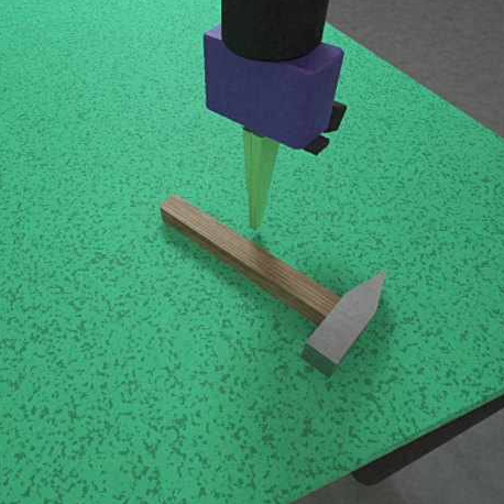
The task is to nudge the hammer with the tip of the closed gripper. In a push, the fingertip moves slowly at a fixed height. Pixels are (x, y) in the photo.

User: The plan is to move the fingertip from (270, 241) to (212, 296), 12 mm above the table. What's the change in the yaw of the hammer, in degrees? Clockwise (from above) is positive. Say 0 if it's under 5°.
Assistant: -38
